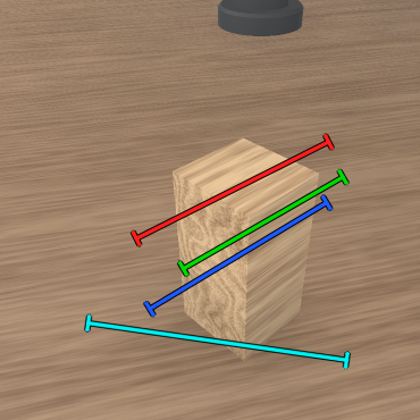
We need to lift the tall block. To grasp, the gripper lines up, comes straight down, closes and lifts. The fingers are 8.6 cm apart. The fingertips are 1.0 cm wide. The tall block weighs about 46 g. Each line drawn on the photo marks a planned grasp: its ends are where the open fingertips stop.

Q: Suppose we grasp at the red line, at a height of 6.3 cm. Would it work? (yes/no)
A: yes
